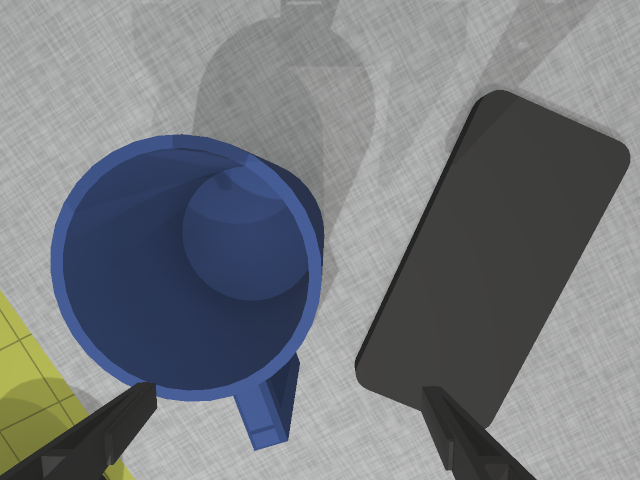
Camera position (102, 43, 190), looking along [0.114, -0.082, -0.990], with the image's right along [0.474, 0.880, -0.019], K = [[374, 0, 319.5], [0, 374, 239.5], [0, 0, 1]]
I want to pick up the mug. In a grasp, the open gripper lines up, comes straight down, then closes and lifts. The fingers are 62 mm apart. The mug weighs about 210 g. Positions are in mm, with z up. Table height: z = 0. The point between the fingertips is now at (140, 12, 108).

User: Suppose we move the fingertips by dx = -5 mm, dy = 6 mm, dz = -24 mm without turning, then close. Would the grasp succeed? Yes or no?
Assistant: Yes

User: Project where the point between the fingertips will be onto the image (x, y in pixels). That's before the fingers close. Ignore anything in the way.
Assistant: (306, 330)

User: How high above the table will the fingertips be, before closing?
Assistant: 84 mm

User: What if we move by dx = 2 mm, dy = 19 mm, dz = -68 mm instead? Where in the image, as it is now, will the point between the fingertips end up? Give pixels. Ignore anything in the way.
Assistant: (348, 288)

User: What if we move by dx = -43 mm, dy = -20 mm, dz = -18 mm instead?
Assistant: (157, 261)

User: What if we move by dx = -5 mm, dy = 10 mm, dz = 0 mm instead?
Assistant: (317, 359)
